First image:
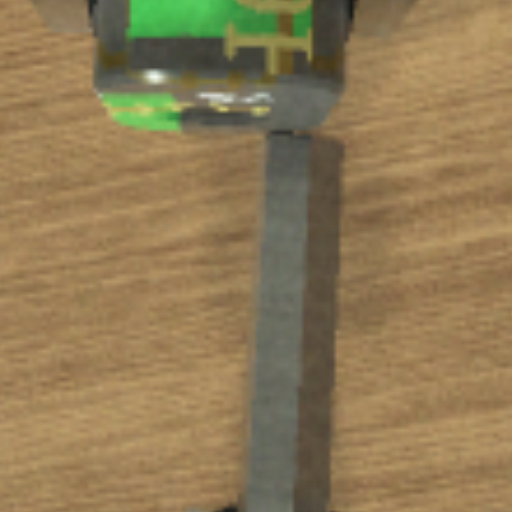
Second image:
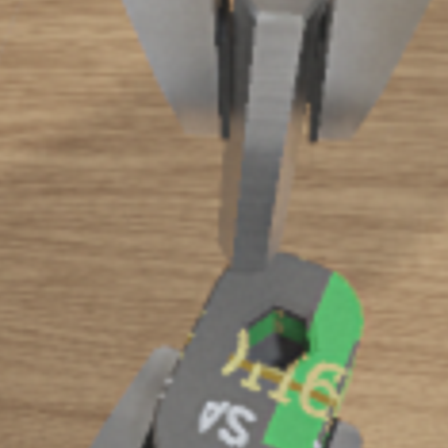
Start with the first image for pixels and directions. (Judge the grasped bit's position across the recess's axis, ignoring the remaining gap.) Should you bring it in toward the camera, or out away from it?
In toward the camera

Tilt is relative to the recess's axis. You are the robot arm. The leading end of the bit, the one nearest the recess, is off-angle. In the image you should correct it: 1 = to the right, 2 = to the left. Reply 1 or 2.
2

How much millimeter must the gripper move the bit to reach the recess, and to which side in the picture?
8.7 mm to the left

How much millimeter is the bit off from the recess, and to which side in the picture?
8.7 mm to the right

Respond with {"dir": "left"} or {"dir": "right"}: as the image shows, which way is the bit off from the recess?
{"dir": "right"}
